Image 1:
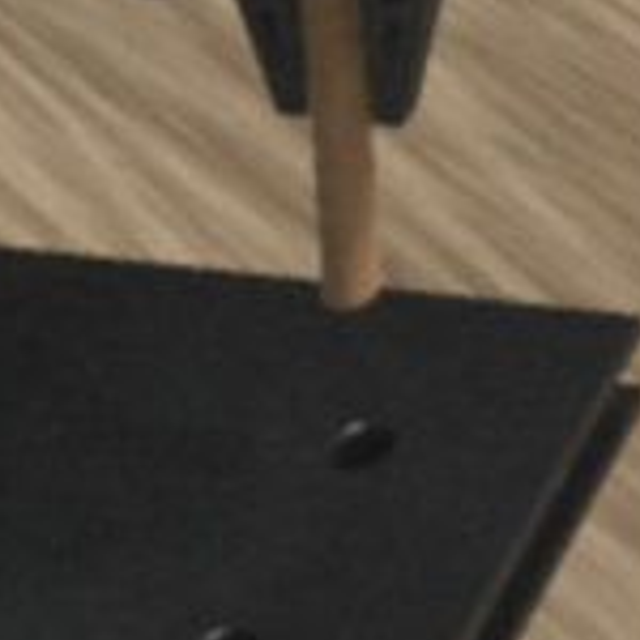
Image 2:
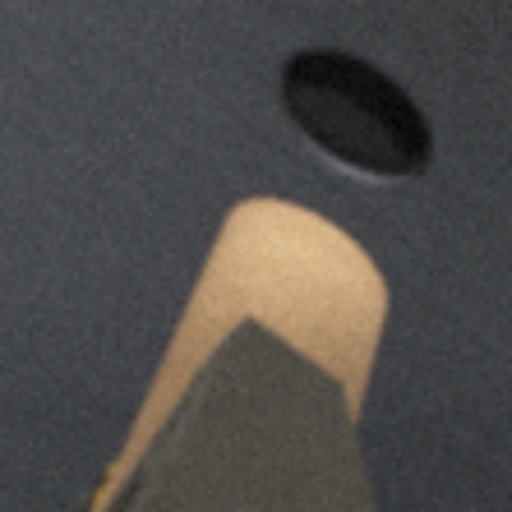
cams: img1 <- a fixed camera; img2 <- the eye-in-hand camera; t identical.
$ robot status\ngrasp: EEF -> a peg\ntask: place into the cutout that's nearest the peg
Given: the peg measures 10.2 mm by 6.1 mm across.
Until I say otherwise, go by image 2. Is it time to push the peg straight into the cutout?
Yes. It's lined up and straight, so slide it straight in.
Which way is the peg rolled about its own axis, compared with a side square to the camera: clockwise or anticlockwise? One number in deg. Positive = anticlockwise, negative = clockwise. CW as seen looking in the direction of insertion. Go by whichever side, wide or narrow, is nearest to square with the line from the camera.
-20
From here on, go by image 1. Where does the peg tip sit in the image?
[352, 288]
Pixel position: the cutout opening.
[363, 446]
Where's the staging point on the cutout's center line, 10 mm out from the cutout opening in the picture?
[357, 370]
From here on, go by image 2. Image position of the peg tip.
[305, 267]
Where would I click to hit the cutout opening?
[353, 117]
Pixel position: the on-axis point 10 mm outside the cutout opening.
[330, 185]
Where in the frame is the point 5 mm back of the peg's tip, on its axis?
[290, 310]
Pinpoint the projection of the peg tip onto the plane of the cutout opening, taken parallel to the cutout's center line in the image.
[356, 116]
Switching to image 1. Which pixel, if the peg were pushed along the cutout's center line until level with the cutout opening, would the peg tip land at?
[363, 446]
